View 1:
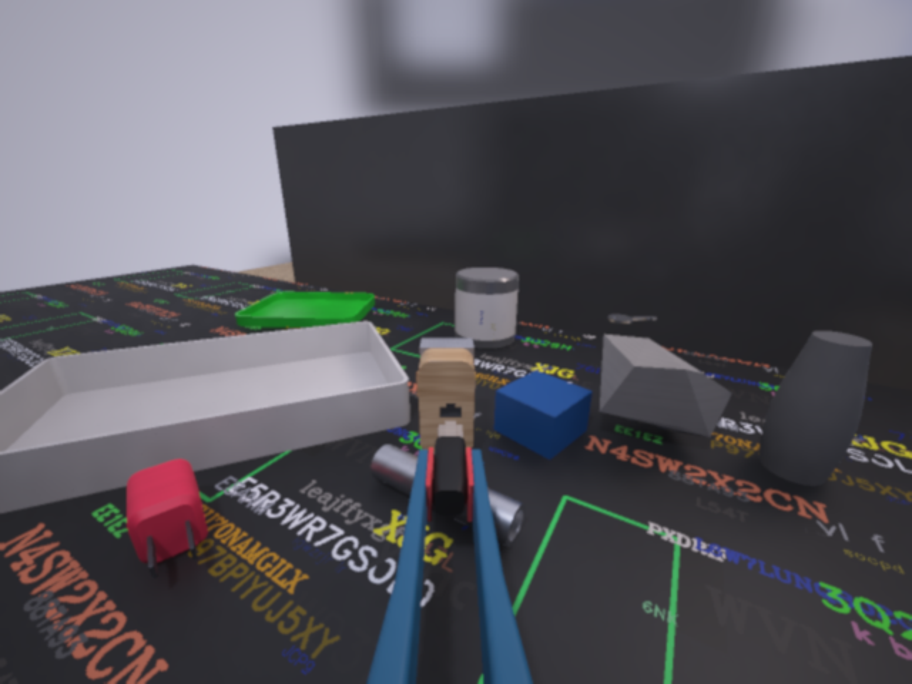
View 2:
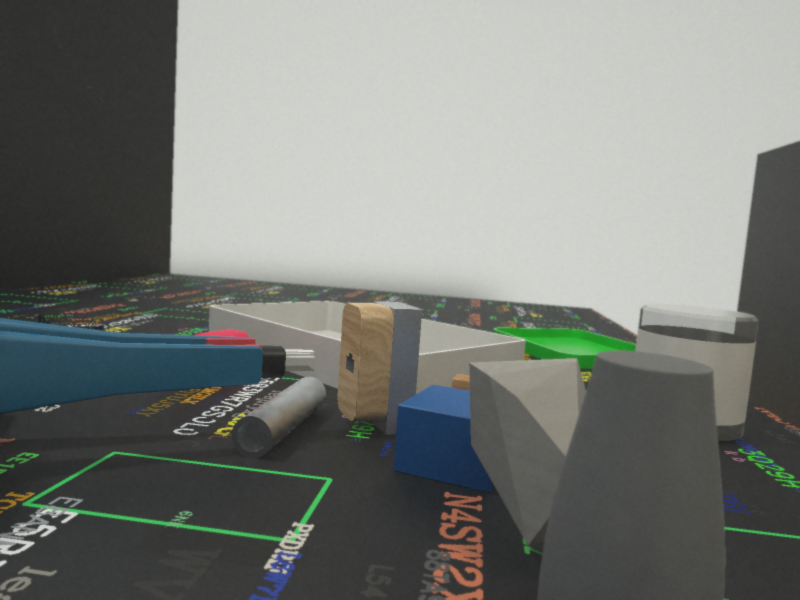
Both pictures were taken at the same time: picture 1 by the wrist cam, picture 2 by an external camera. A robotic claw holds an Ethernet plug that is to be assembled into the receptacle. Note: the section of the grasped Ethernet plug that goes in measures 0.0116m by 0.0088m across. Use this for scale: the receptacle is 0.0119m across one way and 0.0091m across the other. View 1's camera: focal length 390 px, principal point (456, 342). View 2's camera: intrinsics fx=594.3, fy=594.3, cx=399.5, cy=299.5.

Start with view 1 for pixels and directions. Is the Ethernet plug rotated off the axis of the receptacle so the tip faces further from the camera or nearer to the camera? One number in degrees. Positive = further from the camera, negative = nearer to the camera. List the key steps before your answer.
Tip at (450, 430)
30 mm back along its center line: (449, 470)
If it were straight, that would be at (450, 471)
The difference has a component of 1.1 px nearer to the camera
At about 1.93 px/mm, that's 1.1 / 1.93 = 0.6 mm
Its rear end leans asin(0.6 / 30) = 1° that way, so its tip points further from the camera
So: 1
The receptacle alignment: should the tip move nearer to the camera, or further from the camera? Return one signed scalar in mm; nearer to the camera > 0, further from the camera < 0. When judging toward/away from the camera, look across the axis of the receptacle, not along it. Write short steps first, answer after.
View 1: tip at (450, 430), receptacle at (450, 412)
View 2: tip at (312, 361), receptacle at (350, 364)
Let g be the gap along the axis, d the offset away from view 1's camera, and s the offset to the right in view 1
s ≈ 0.0 mm
In view 1 it looks 8.8 mm out along the axis: 0.52 g + 0.85 d = 8.8
In view 2 it looks 18.5 mm out along the axis: 0.94 g + 0.07 d - 0.32 s = 18.5
Solving: g = 19.8 mm, d = -1.8 mm
So: -1.8
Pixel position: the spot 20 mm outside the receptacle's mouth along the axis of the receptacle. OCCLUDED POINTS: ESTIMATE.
(450, 433)
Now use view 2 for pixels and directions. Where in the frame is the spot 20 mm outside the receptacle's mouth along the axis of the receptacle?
(311, 365)
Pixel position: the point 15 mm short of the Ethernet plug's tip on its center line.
(282, 361)
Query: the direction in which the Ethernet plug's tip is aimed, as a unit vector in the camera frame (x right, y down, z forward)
[0.92, 0.04, 0.40]
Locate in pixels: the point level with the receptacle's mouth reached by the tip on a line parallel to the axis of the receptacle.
(350, 360)
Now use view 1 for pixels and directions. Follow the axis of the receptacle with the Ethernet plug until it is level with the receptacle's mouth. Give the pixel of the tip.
(450, 409)
